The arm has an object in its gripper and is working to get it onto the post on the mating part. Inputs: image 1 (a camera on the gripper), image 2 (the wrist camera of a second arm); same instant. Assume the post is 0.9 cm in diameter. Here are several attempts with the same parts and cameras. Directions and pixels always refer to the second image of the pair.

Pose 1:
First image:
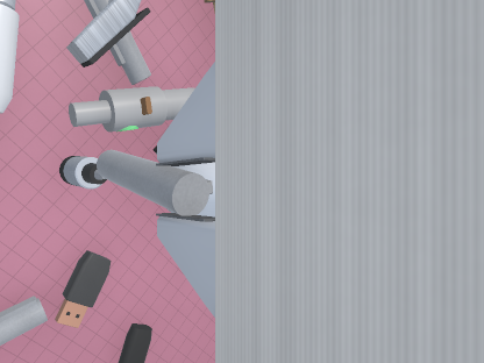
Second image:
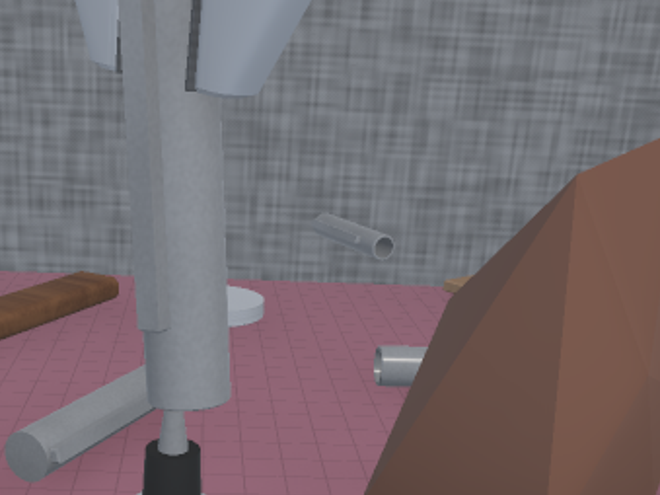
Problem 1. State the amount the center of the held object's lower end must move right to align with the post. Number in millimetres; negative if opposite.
-2.1

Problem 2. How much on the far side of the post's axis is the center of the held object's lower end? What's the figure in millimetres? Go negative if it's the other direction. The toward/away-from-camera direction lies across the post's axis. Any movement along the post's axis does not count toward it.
-4.0
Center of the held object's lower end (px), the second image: x=189, y=399

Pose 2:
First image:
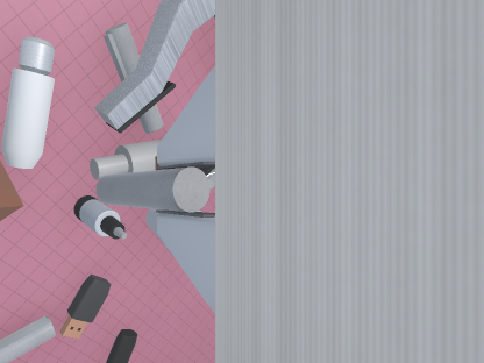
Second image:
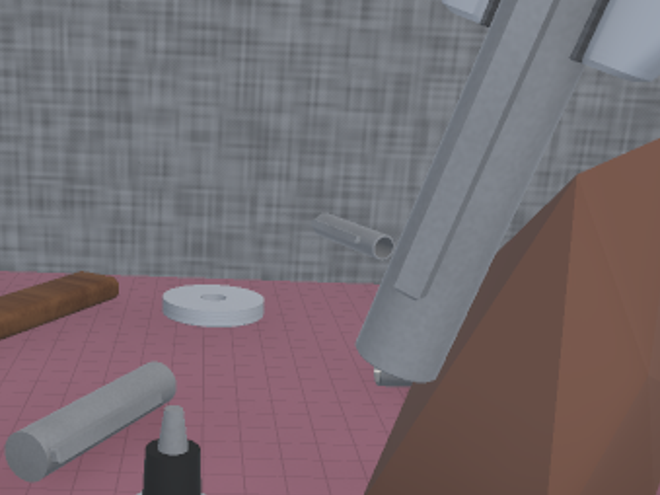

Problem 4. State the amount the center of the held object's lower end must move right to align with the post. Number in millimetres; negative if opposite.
-30.3

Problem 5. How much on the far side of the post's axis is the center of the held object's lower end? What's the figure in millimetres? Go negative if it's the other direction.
-4.7
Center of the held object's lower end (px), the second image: x=395, y=360

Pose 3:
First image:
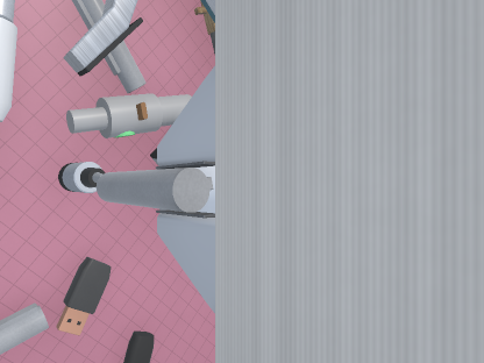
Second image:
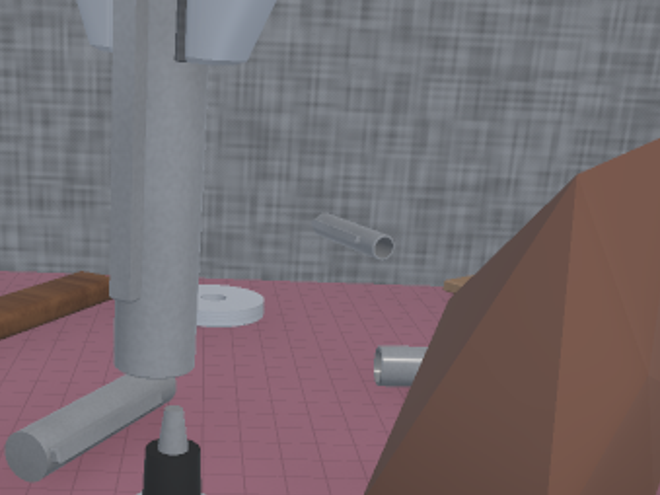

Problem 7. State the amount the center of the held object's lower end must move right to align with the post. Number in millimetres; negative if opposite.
+2.9

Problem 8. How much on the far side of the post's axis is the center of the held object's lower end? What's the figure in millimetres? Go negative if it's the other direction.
+2.3
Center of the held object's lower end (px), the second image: x=154, y=365
